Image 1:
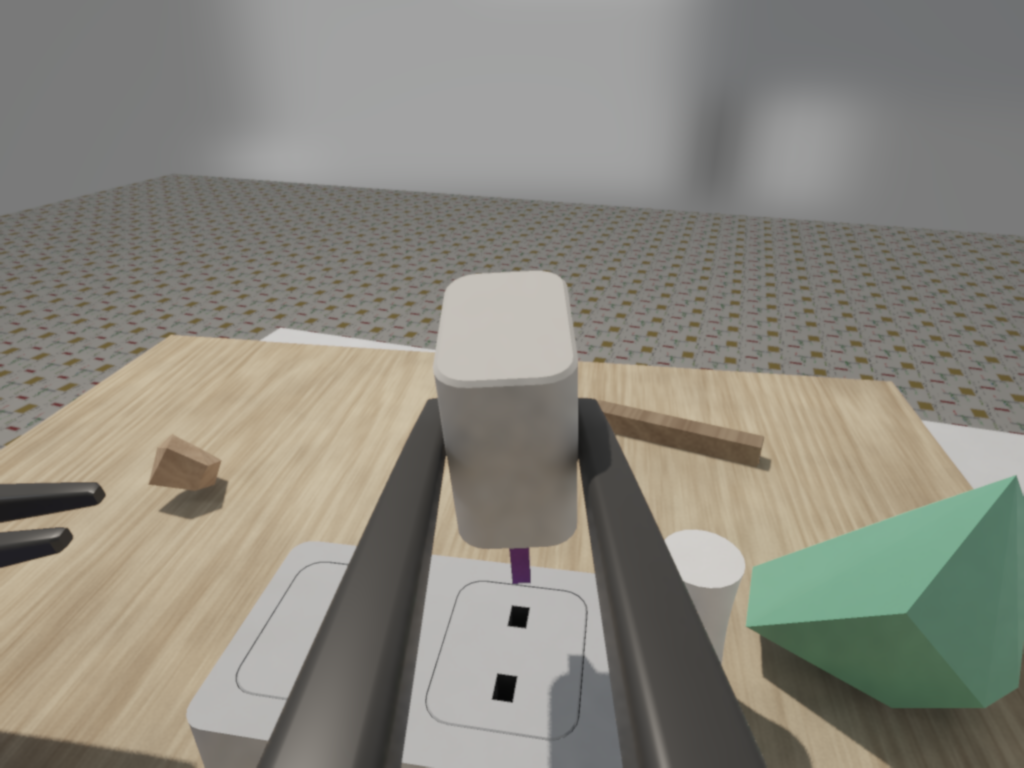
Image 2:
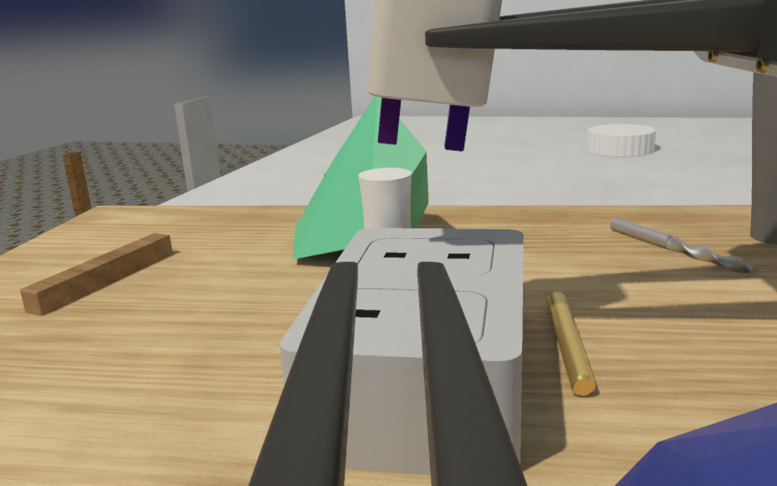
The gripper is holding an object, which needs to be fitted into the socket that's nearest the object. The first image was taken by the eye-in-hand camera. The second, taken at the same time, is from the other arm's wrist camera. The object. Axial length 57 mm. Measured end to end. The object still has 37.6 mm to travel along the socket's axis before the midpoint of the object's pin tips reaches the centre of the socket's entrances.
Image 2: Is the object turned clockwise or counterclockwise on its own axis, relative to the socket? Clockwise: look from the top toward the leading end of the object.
counterclockwise
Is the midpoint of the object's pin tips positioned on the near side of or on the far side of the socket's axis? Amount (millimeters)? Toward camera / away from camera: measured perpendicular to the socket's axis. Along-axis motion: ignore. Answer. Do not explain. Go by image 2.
far side, 2 mm
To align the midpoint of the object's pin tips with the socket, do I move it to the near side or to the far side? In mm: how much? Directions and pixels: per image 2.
near side, 2 mm
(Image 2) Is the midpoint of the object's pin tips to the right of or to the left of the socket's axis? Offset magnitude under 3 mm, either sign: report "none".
none
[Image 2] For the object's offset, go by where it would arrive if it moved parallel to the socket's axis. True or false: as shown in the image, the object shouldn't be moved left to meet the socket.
True
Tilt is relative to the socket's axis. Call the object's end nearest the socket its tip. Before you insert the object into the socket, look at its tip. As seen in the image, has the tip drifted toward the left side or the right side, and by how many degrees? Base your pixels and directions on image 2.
The left side, 8 degrees
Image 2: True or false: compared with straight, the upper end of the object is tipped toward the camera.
True
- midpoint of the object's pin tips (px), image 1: (520, 532)
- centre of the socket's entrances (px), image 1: (512, 650)
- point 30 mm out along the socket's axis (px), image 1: (512, 560)
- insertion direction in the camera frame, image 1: [0.00, 0.88, 0.47]
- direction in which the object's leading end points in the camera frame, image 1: [0.06, 0.80, 0.59]
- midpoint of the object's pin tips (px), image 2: (420, 146)
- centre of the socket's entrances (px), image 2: (426, 255)
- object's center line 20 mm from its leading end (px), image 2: (427, 84)
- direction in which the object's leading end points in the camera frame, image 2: [-0.10, 0.92, 0.39]
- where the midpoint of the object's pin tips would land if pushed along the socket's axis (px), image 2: (424, 253)
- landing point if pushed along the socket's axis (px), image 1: (519, 647)
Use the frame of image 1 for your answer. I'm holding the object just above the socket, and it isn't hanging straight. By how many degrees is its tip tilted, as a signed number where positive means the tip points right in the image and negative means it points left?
3°
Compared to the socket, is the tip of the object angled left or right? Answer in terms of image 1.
Right.
